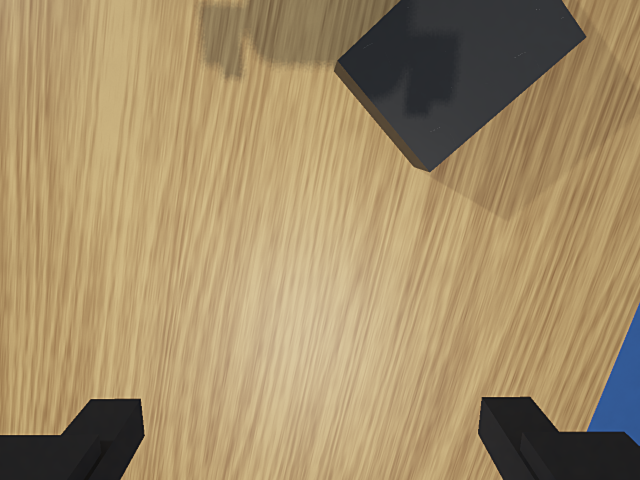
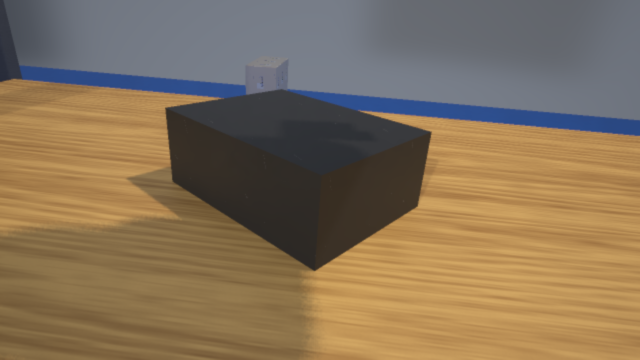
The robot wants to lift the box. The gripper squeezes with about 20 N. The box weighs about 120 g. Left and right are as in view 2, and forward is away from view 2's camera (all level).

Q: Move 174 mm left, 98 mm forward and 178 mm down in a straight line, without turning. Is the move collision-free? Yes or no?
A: No
